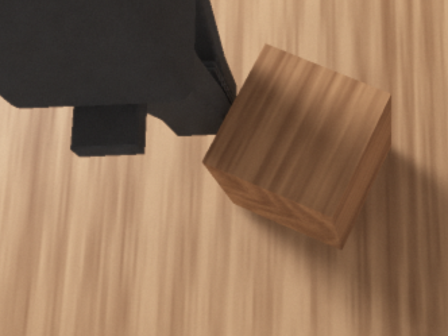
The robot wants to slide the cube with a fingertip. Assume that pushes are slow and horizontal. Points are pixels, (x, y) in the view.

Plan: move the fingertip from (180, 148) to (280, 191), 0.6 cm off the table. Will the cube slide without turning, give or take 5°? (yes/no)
no
